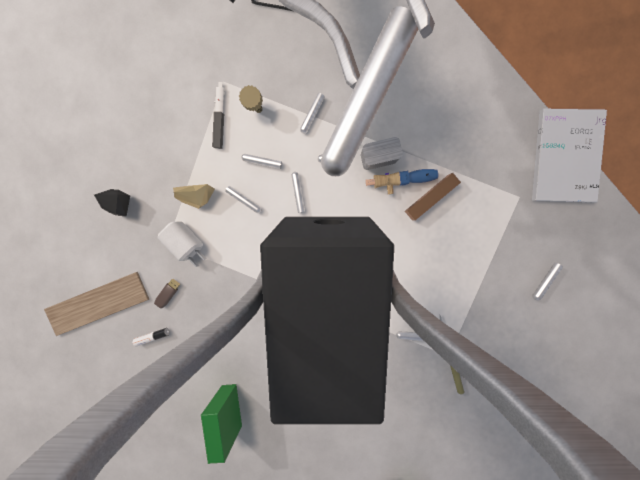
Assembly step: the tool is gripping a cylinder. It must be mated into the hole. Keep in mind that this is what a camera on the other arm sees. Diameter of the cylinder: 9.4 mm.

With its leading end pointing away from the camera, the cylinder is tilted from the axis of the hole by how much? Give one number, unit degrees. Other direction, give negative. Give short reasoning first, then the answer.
If it were straight, the cylinder would be seen about 89° from end-on
It's seen about 92° from end-on
Its back end leans 92 - 89 = 3° away from the camera, so its leading end points towards the camera
Answer: -3
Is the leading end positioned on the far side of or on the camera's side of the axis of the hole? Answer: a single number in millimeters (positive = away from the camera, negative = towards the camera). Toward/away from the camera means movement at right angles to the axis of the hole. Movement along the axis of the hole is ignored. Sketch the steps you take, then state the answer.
Leading end at [329, 174], hole at [329, 221]
Gap along the axis ≈ 15.3 mm
Pushed straight in, it lands at [329, 222]
Its miss has a component of 1.1 px towards the camera
Scale that way ≈ 0.56 px/mm
Offset = 1.1 / 0.56 = 2.0 mm
Answer: -2.0
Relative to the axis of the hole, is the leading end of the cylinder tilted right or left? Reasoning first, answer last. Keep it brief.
Leading end at [329, 174]
30 mm back along its center line: [374, 82]
If it were straight, that would be at [329, 68]
The difference has a component of 45.7 px right
At about 3.41 px/mm, that's 45.7 / 3.41 = 13.4 mm
Its back end leans asin(13.4 / 30) = 27° that way, so its leading end points left
Answer: left
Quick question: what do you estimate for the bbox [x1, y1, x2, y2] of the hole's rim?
[314, 218, 344, 224]
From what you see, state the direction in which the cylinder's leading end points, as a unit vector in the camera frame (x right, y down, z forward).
[-0.45, 0.88, 0.17]
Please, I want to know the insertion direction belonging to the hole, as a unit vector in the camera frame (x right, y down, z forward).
[0.00, 0.97, 0.24]
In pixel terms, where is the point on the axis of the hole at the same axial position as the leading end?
[329, 174]
